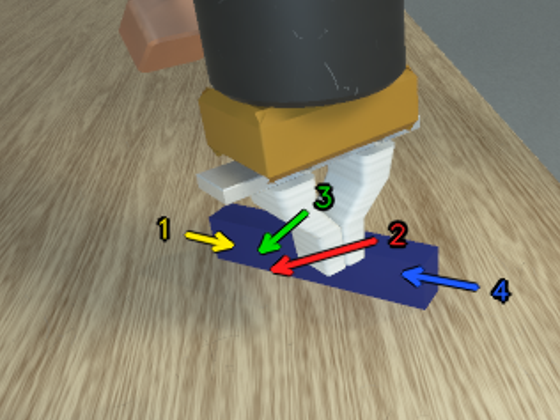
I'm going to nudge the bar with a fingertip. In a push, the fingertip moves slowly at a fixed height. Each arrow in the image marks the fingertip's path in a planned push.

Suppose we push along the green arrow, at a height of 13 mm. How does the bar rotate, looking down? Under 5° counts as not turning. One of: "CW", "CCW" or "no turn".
CCW
